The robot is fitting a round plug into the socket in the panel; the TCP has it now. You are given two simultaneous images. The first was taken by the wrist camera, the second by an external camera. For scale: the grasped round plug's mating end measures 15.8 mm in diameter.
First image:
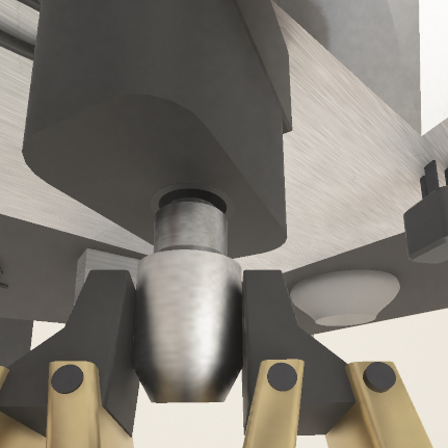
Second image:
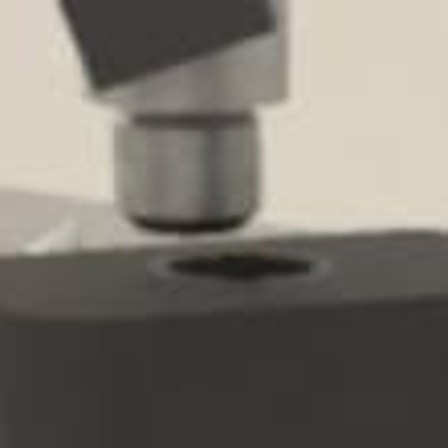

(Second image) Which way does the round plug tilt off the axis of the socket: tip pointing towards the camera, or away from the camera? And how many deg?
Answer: 0.0 degrees
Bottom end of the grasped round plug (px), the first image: (191, 211)
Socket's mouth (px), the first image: (193, 207)
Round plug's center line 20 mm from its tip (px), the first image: (190, 297)
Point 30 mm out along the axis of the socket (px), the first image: (191, 330)
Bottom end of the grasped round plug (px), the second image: (189, 228)
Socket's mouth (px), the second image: (241, 267)
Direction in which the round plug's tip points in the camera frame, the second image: [-0.02, 0.93, 0.36]
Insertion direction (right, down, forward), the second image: [-0.03, 0.93, 0.36]
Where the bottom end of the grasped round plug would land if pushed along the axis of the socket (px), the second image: (190, 265)
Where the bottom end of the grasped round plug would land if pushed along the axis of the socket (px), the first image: (191, 194)

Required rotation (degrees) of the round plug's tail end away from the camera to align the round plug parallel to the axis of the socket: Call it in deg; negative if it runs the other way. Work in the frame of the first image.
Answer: 0.2
